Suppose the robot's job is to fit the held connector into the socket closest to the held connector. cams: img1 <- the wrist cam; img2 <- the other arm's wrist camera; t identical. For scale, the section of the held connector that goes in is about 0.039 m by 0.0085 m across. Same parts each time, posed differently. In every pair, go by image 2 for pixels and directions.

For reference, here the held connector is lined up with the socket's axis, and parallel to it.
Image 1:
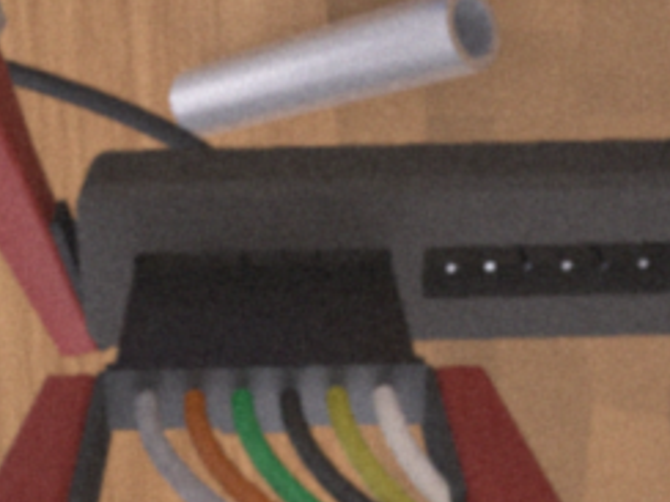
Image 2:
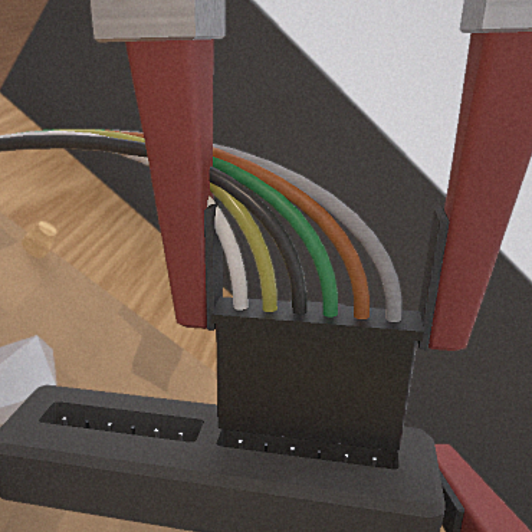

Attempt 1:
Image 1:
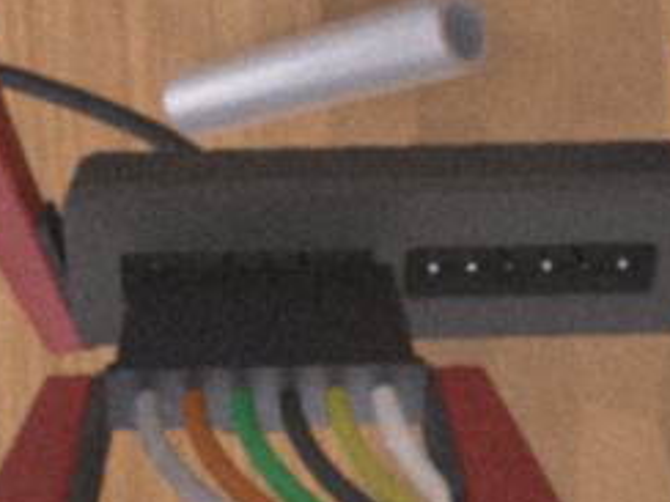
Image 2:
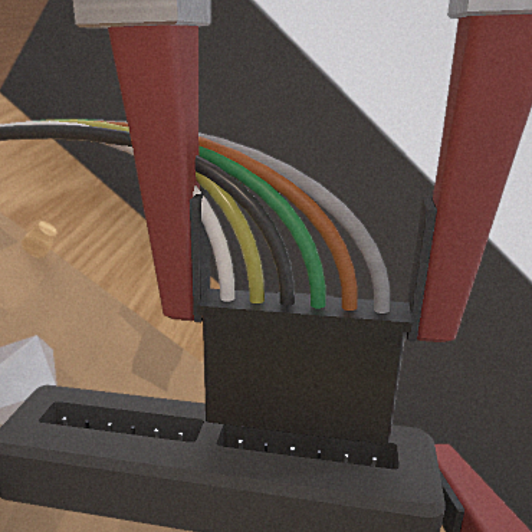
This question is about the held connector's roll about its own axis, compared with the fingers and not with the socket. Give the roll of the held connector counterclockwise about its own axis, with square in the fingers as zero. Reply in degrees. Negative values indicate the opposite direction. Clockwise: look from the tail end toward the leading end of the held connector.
0
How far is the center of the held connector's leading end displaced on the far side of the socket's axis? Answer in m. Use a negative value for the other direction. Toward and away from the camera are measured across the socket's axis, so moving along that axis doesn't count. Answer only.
-0.0010
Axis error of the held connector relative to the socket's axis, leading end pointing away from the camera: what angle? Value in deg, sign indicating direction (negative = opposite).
0
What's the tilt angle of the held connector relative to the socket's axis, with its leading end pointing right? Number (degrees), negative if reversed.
0
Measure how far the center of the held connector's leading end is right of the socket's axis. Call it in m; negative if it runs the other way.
-0.0025
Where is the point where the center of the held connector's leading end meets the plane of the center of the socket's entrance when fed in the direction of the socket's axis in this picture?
(294, 446)

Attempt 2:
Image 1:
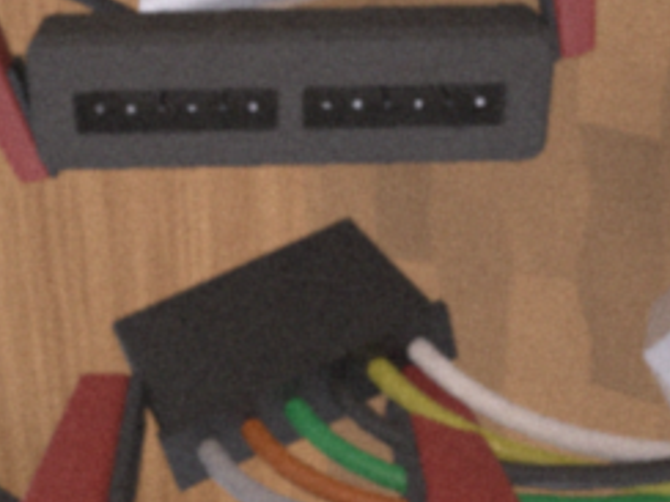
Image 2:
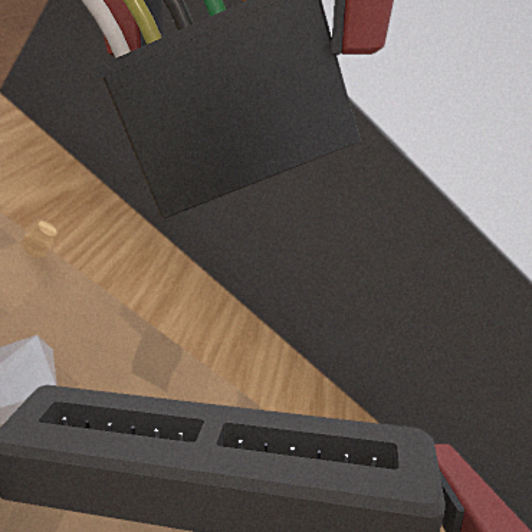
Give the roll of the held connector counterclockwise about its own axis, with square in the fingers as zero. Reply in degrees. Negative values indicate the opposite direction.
14
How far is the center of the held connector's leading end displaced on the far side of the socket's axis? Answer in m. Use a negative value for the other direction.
0.0058
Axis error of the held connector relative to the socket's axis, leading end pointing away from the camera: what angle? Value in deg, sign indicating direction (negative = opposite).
-2
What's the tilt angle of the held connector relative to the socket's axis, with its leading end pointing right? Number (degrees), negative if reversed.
20
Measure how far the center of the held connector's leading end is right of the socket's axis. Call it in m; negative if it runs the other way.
-0.0121
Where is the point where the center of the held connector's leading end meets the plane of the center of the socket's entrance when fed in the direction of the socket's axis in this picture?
(253, 425)

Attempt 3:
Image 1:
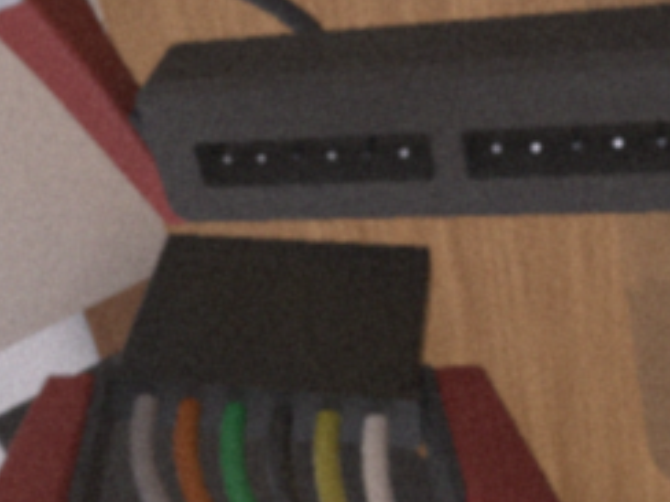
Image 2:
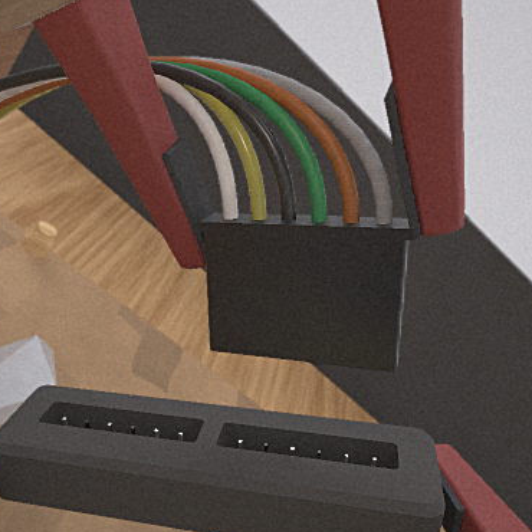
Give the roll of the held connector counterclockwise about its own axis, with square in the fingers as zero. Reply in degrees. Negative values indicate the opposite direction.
6
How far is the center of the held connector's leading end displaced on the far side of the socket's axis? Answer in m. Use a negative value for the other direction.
0.0028
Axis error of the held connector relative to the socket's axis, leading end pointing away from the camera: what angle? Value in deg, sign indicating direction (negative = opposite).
-5
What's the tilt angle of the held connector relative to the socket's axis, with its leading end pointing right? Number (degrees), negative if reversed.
2
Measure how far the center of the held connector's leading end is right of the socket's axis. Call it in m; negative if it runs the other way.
-0.0022
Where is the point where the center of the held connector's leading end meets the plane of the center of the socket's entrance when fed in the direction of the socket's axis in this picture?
(296, 436)

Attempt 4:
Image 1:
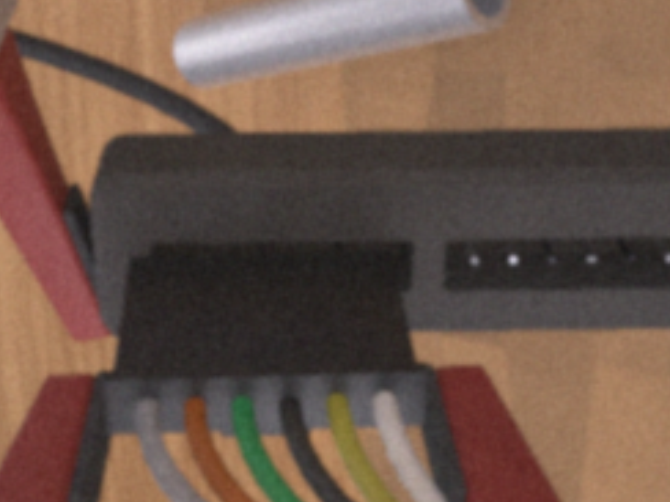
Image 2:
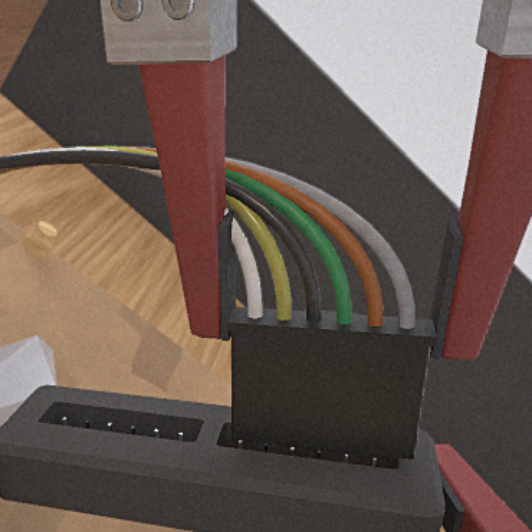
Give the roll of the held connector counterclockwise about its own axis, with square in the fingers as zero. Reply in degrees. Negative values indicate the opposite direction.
0
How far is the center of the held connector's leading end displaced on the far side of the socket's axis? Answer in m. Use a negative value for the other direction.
0.0000
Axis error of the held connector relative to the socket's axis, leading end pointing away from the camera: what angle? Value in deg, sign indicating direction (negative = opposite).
-3
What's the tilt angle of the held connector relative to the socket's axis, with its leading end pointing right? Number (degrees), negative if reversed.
1
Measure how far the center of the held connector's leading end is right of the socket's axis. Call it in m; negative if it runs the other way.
0.0031
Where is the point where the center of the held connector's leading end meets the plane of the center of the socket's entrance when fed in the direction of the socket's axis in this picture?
(320, 446)
